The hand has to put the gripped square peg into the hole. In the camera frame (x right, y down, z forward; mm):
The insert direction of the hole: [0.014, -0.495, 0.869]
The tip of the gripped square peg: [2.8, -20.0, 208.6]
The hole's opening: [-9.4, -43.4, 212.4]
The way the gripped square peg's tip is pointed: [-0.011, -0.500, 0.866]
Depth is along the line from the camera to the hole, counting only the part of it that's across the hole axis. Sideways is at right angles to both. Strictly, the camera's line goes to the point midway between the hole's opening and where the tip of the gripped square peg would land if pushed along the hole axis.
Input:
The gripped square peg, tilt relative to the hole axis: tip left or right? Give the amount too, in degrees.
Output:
Left, 1°
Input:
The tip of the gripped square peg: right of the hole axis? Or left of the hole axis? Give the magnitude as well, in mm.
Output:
Right, 13.9 mm
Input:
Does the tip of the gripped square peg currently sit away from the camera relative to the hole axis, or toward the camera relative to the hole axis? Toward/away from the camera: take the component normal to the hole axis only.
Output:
Away
